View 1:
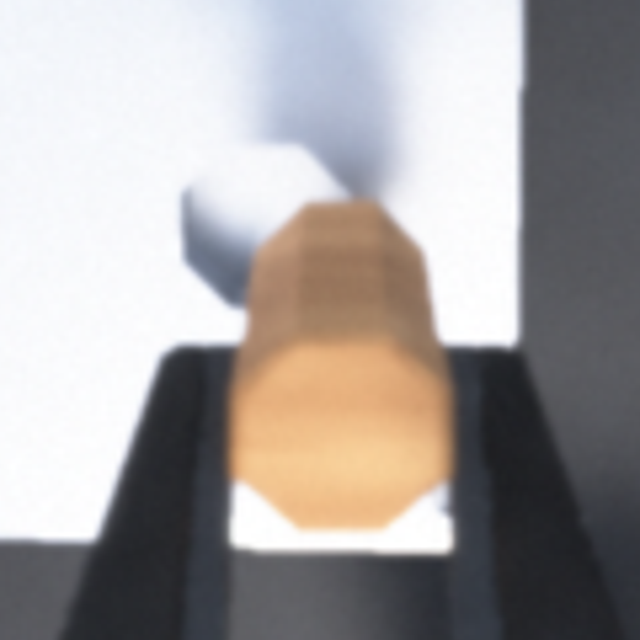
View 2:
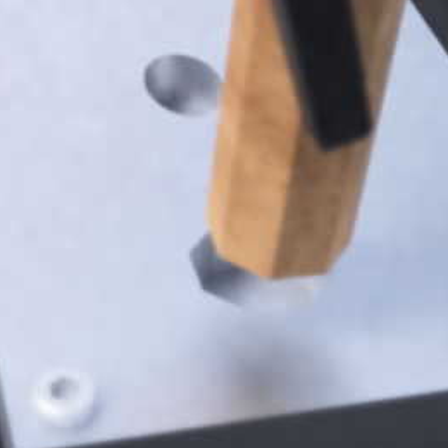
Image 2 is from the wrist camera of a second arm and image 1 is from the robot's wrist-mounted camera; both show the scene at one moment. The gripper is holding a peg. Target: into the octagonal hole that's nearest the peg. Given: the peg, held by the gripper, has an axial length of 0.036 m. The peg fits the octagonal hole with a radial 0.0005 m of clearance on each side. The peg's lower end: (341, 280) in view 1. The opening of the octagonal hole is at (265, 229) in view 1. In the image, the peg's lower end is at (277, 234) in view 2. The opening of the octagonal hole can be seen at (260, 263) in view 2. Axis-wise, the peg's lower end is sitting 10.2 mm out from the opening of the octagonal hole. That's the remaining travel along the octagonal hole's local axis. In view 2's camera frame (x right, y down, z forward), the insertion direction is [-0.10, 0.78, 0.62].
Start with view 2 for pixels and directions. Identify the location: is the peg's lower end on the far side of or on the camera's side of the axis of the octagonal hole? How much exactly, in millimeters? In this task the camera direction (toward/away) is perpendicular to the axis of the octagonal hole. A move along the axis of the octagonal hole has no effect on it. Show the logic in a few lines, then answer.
View 2: tip at (277, 234), octagonal hole at (260, 263)
View 1: tip at (341, 280), octagonal hole at (265, 229)
Let g be the gap along the axis, d the offset away from view 2's camera, and s the offset to the right in view 2
s ≈ 1.3 mm
In view 2 it looks 3.1 mm out along the axis: 0.75 g + 0.66 d = 3.1
In view 1 it looks 7.1 mm across the axis (right is positive): -1.0 d + 0.06 s = 7.1
Solving: g = 10.3 mm, d = -7.0 mm
Answer: 7.0 mm to the camera's side
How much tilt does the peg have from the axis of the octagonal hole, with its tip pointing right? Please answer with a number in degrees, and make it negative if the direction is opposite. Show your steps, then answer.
Tip at (277, 234)
10 mm back along its center line: (291, 158)
If it were straight, that would be at (288, 155)
The difference has a component of 2.8 px right
At about 10.43 px/mm, that's 2.8 / 10.43 = 0.3 mm
Its tail end leans asin(0.3 / 10) = 2° that way, so its tip points left
Answer: -2
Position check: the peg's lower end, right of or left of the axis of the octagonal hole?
right
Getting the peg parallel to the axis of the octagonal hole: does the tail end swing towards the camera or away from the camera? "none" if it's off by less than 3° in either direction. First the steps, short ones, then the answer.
If it were straight, the peg would be seen about 50° from end-on
It's seen about 48° from end-on
Its tail end leans 50 - 48 = 2° towards the camera, so its tip points away from the camera
Answer: none
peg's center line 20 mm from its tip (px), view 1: (341, 358)
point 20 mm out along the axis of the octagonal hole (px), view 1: (242, 297)
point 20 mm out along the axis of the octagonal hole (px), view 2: (281, 113)
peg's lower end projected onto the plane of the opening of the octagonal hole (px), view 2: (266, 309)
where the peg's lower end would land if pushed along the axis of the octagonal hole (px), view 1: (346, 246)
